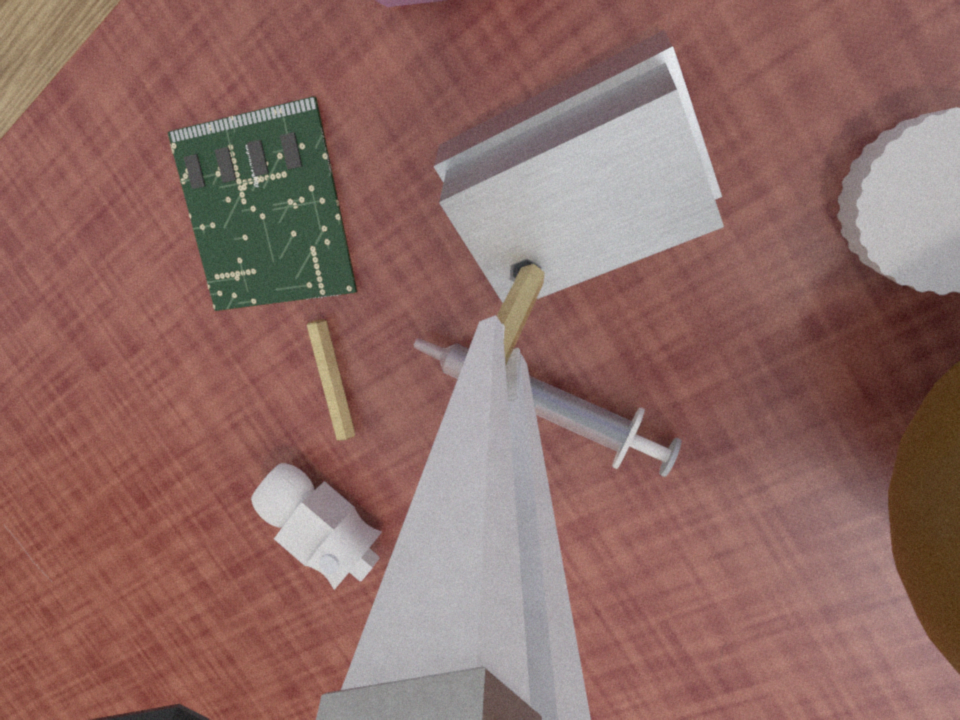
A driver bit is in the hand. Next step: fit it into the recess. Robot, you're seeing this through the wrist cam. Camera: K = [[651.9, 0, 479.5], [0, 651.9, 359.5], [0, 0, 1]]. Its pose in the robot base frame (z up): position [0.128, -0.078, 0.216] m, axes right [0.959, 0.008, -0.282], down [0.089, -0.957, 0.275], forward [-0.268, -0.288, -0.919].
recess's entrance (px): [525, 273]
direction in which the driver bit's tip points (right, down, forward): [0.33, -0.64, 0.69]
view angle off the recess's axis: 34°
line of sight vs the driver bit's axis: 38°
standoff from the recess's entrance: 0.19 cm
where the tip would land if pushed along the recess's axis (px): [533, 271]
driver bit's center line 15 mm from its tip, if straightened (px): [532, 305]
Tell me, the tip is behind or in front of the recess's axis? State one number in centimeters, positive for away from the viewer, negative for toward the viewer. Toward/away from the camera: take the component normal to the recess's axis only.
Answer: -0.08
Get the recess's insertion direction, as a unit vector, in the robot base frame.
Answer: [-0.20, 0.43, -0.88]
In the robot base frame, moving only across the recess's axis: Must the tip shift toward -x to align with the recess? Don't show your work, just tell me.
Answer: yes
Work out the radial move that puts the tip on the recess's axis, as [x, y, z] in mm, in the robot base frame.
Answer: [-2.3, -0.8, 0.1]
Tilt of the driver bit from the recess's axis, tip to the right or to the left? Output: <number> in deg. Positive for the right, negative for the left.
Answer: 15
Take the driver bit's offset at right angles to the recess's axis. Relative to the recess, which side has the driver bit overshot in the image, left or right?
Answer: Right
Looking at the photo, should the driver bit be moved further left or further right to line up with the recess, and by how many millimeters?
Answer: Further left, 2.3 mm
